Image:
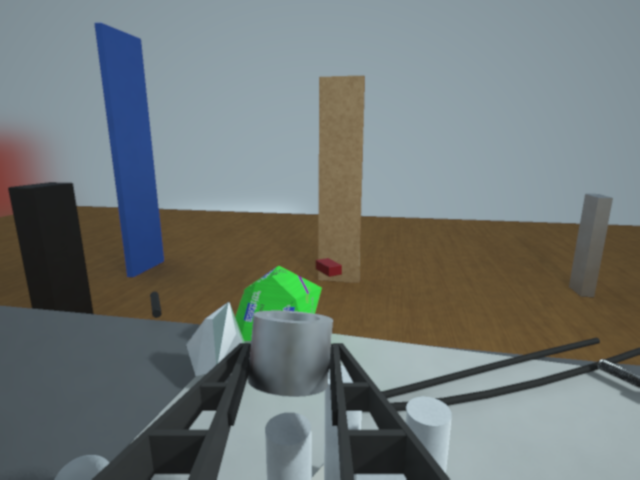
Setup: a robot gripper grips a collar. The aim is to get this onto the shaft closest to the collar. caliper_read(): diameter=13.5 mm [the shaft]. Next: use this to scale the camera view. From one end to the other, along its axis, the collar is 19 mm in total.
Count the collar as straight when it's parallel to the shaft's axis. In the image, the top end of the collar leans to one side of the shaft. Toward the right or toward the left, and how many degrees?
Toward the right, 6°
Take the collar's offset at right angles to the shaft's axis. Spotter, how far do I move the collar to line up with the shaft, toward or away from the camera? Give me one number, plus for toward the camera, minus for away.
+3 mm
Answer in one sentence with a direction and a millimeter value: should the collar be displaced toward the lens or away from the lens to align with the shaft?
It should be displaced 3 mm toward the lens.
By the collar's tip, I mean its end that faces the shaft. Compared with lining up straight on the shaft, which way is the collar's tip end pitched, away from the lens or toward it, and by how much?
Toward the lens, 17°
